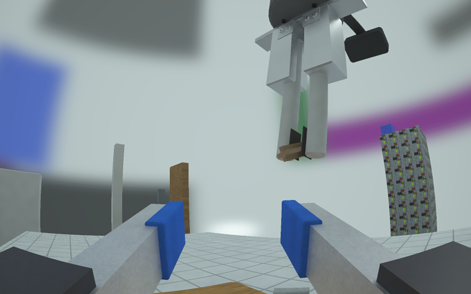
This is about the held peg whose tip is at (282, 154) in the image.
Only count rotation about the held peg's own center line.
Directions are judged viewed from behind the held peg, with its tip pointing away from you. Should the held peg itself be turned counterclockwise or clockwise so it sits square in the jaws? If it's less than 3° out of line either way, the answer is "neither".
counterclockwise
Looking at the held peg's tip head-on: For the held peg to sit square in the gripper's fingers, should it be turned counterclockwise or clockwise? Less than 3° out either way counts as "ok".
clockwise
